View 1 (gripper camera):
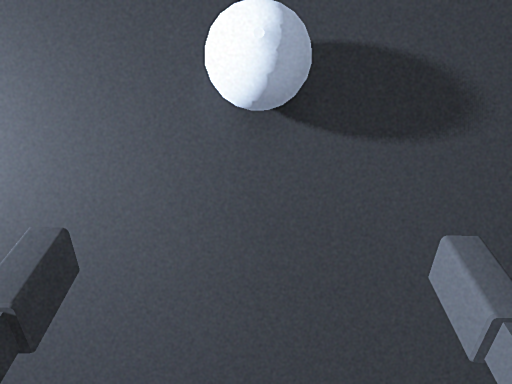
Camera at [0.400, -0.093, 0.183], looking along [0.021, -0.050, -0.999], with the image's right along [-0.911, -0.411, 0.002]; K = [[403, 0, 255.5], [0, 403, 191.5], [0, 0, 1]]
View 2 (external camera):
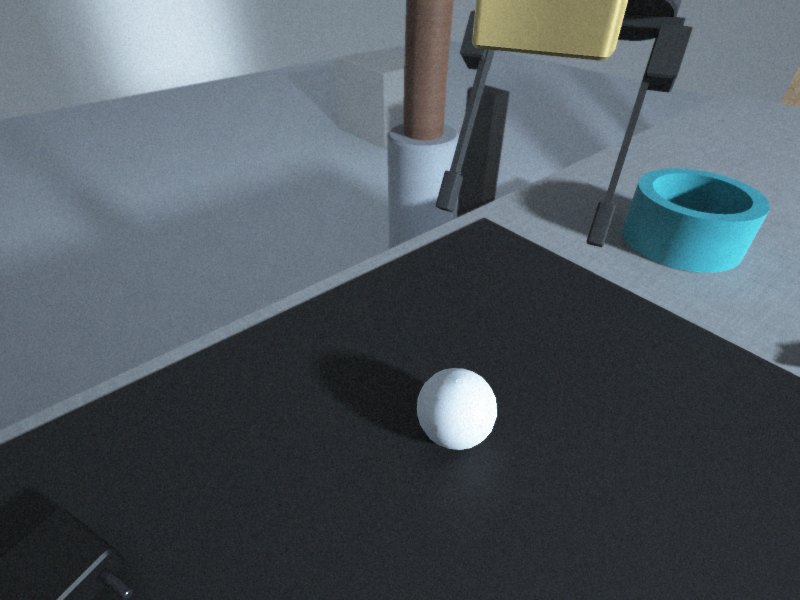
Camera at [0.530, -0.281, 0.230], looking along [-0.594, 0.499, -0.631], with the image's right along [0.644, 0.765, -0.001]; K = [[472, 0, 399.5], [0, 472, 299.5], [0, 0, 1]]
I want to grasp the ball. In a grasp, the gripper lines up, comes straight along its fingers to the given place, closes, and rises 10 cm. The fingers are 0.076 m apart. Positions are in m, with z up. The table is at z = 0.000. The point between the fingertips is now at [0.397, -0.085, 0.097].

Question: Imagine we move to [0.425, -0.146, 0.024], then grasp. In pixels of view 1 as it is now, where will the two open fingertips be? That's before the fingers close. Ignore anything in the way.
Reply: [157, 64] and [346, 68]

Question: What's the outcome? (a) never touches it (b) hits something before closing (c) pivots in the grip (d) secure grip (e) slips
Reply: d
